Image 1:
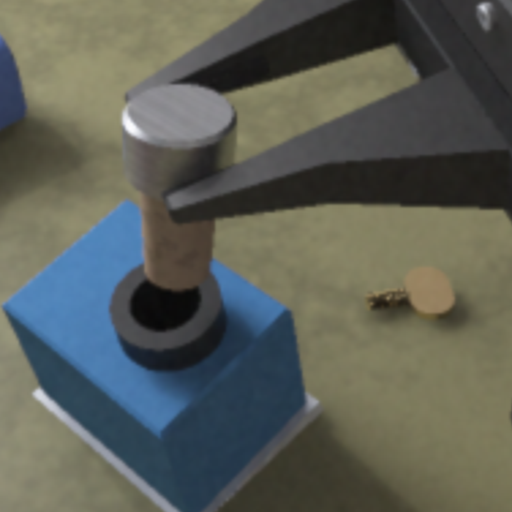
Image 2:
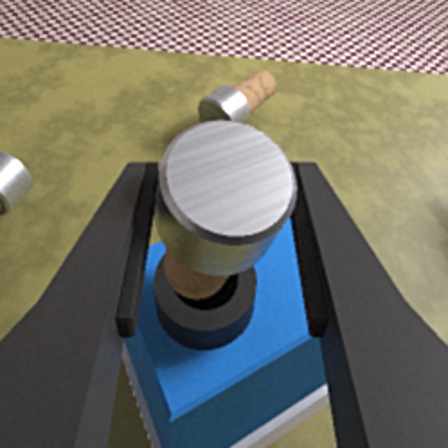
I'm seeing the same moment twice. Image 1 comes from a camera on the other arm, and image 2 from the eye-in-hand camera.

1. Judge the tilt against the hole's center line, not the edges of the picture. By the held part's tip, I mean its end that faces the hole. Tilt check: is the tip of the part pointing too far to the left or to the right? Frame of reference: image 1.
left
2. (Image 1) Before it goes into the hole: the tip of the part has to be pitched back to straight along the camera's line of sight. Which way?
Away from the lens
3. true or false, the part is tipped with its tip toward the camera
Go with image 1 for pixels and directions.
true
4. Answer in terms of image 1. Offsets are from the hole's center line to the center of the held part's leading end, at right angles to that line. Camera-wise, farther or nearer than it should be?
Nearer
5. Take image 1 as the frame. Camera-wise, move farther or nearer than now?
Farther
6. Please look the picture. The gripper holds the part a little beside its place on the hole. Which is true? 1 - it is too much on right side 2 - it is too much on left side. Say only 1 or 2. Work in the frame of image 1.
1
